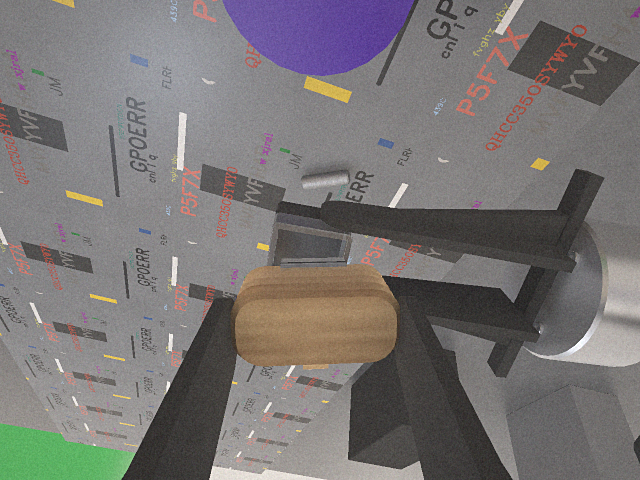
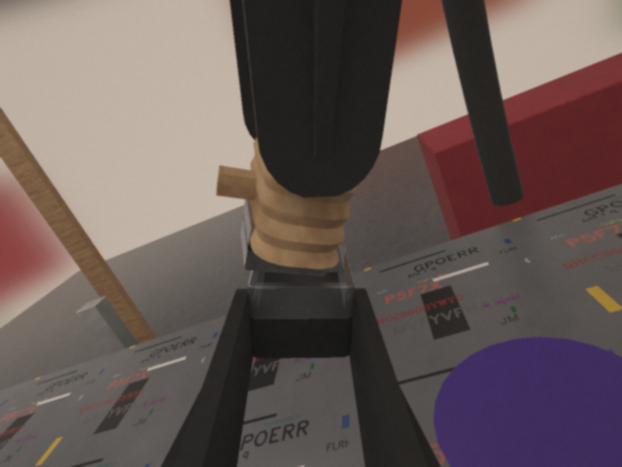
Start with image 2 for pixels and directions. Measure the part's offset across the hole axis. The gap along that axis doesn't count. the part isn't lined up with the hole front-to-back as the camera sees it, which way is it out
forward, toward the camera
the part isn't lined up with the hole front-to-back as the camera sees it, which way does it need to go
back, away from the camera
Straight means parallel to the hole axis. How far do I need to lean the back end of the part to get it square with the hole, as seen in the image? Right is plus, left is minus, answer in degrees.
-11°
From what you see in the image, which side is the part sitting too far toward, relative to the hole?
The left
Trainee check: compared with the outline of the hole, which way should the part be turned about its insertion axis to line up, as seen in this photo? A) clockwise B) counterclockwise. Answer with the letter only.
A
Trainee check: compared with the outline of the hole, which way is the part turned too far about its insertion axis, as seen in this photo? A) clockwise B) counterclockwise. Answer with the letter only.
B
